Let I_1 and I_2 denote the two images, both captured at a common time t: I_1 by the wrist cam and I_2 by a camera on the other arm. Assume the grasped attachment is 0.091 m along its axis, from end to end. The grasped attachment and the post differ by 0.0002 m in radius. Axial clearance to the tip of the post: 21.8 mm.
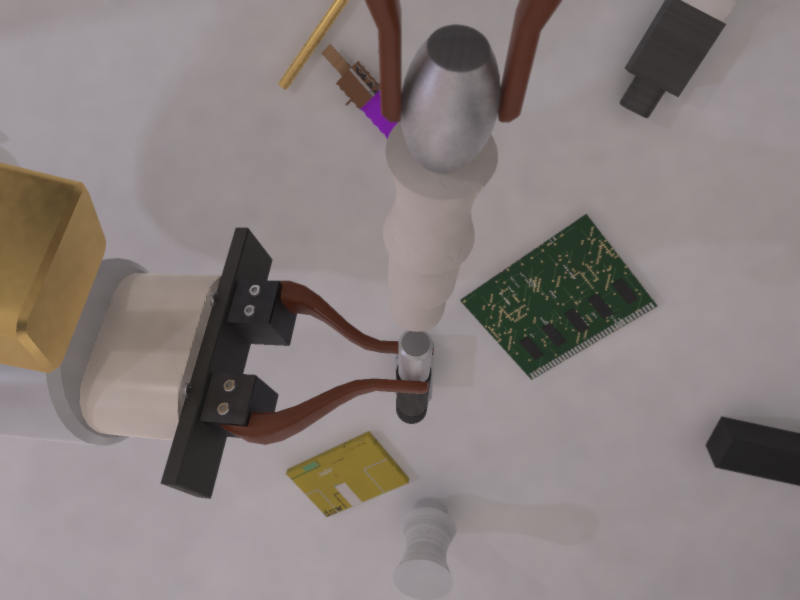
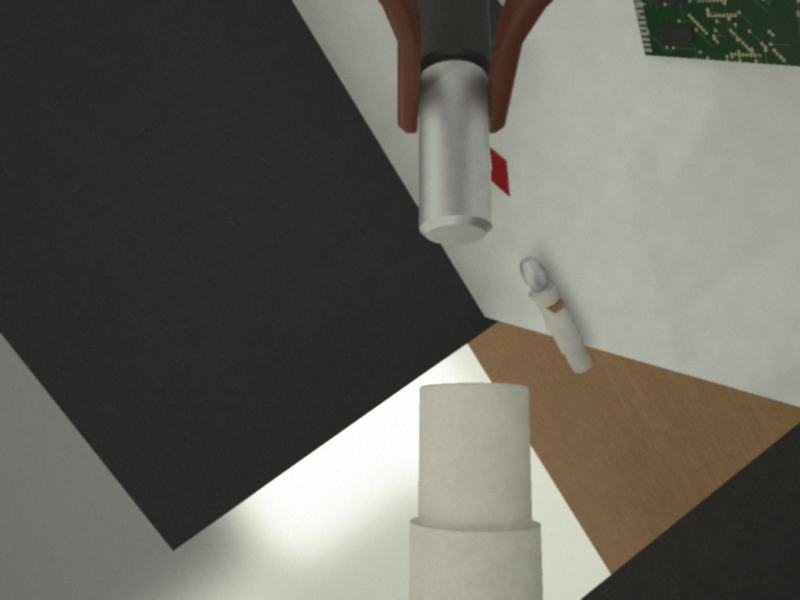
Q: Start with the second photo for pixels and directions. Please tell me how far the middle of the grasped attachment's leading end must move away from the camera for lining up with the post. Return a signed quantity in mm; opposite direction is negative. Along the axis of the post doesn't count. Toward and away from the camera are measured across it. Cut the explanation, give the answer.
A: 0.2

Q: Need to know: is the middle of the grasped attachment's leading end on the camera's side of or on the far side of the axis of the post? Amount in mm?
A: camera's side, 0.2 mm

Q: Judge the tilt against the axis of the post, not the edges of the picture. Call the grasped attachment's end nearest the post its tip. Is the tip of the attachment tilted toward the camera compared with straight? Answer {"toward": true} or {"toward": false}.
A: {"toward": true}

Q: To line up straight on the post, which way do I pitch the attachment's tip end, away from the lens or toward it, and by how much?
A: Away from the lens, 2°

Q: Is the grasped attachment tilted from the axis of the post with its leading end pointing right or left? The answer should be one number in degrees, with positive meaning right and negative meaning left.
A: 1

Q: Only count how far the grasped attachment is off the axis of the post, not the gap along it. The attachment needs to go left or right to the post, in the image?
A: Left

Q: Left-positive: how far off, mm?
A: -1.9 mm

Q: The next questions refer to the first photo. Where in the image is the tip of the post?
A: (415, 343)

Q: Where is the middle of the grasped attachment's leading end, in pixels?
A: (417, 307)

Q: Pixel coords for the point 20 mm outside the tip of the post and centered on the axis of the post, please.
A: (417, 316)

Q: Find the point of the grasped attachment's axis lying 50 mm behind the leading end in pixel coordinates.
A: (433, 206)

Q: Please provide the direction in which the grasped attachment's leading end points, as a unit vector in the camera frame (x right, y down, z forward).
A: [-0.04, 0.42, 0.91]

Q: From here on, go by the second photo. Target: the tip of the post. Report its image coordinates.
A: (455, 235)

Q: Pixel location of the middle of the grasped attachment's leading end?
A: (473, 386)

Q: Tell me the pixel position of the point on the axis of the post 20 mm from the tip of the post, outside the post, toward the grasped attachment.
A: (459, 373)

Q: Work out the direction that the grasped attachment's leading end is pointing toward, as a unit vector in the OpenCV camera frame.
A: [0.01, -0.98, 0.20]

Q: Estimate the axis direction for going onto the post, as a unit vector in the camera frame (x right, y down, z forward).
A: [0.00, -0.97, 0.24]

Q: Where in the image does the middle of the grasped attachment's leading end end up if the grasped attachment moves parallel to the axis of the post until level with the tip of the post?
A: (469, 234)

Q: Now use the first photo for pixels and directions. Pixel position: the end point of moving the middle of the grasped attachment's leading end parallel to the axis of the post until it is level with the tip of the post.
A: (415, 337)

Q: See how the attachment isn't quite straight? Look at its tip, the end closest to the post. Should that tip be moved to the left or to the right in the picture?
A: Right

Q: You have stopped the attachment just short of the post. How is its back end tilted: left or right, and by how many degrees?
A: Right, 2°
